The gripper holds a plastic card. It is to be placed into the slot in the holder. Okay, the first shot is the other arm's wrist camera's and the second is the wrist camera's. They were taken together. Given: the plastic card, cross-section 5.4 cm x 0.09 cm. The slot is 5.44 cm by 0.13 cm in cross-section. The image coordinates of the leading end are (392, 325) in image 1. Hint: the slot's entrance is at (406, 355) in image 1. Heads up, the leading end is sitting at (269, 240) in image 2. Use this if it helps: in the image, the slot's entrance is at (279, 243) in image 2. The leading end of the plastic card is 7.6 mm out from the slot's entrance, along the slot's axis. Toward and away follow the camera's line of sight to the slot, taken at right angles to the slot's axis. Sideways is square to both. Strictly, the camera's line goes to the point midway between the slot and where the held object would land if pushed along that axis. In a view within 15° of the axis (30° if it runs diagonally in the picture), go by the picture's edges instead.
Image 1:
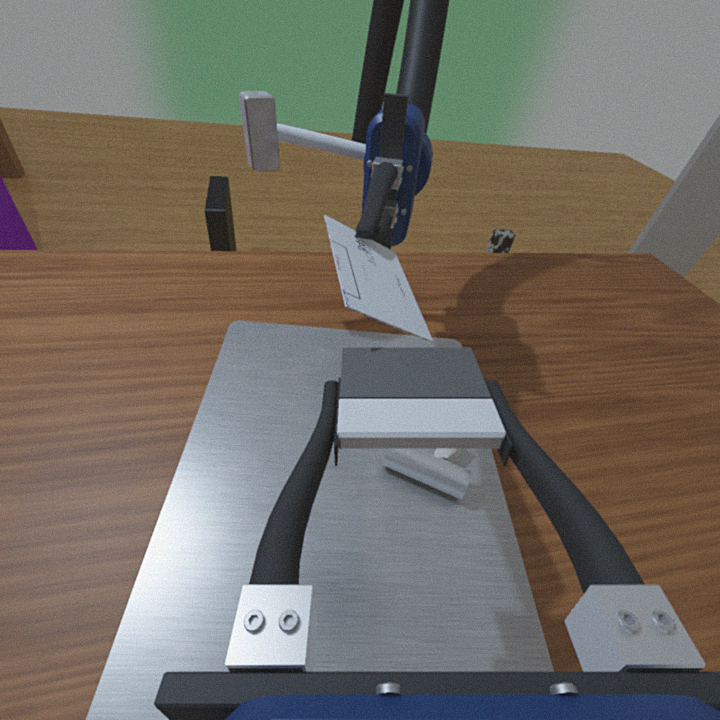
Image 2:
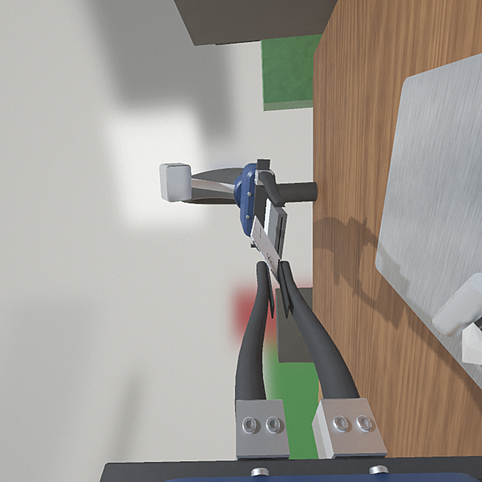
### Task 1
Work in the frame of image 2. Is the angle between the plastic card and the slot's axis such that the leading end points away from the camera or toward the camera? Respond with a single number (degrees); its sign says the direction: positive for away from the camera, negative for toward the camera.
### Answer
14
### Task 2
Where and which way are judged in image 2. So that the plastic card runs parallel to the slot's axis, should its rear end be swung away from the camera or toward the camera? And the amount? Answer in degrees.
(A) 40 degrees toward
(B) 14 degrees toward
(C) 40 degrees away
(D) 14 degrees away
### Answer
D
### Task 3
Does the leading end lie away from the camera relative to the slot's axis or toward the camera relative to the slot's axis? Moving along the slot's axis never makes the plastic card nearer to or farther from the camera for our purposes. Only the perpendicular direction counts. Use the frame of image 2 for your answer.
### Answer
Toward
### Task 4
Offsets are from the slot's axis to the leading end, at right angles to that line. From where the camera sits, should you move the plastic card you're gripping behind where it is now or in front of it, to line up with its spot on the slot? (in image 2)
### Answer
Behind
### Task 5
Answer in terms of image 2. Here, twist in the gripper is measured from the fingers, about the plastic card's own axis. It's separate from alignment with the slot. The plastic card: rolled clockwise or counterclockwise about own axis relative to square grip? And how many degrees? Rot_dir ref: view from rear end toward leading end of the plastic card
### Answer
Counterclockwise, 30 degrees
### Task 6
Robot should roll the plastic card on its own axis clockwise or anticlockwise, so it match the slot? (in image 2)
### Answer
clockwise
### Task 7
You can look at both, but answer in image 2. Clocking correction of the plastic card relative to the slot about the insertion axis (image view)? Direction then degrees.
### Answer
CW 33 deg
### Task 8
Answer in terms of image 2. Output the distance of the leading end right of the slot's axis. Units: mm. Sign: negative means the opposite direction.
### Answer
-7
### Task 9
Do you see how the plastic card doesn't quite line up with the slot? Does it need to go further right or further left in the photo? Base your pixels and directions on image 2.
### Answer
It needs to go further right.
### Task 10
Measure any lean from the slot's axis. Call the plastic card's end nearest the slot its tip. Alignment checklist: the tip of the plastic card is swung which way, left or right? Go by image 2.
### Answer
right
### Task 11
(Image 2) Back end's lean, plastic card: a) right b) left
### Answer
b
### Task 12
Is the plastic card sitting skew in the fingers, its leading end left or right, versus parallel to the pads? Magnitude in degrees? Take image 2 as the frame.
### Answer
Right, 6 degrees
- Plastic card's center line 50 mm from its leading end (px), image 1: (372, 267)
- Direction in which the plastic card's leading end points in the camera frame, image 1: [0.17, 0.72, -0.67]
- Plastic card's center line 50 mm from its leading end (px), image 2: (270, 255)
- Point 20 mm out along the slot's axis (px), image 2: (284, 252)
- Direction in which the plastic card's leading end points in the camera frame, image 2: [0.08, -0.23, 0.97]
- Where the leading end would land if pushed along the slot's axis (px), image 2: (267, 237)
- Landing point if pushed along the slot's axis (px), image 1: (393, 334)
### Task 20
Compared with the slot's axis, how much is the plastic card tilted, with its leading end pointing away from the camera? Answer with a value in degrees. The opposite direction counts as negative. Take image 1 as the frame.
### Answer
13
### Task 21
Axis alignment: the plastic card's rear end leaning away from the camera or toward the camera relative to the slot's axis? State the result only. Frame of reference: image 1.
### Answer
Toward
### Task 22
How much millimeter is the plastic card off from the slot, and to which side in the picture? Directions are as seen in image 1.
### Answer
5 mm to the left
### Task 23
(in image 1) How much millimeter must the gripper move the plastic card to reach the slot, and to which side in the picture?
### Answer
5 mm to the right
